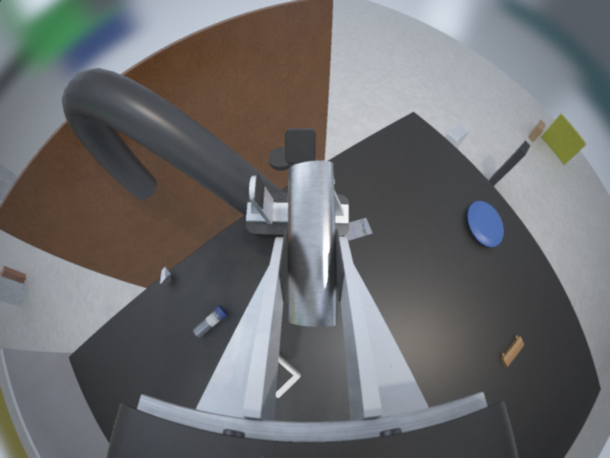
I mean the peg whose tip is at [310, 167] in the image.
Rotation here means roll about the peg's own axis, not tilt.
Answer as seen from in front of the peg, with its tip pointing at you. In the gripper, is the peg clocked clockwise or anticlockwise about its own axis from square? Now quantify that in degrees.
Clockwise, 22°
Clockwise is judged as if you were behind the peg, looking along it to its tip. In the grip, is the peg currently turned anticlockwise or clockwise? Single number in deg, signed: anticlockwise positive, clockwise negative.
+22
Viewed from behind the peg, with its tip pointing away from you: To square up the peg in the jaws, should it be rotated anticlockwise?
No
